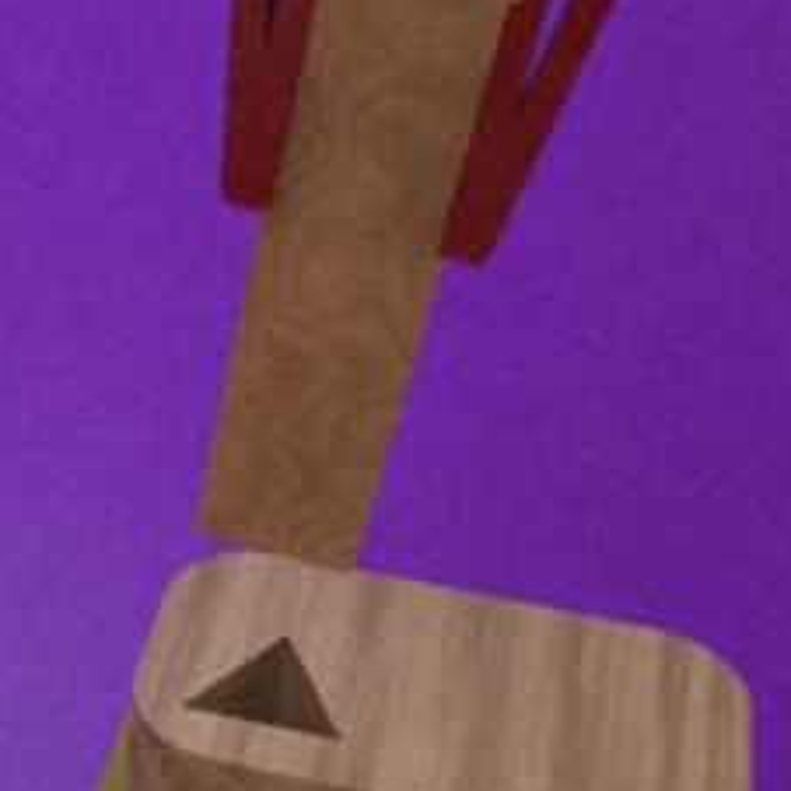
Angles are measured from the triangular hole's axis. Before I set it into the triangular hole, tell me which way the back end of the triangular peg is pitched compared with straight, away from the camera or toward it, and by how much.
Away from the camera by 4.6°
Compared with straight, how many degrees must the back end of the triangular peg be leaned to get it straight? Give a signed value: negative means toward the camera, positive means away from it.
-4.6°
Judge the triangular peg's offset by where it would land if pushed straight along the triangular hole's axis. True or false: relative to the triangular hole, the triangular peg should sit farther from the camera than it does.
False
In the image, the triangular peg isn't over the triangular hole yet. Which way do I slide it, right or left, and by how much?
Right, 1.2 mm
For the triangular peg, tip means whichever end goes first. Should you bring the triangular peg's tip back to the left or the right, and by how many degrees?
The right, 5.0°
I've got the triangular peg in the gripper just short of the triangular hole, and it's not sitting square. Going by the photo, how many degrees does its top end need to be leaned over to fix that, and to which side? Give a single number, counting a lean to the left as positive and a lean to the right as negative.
5.0°
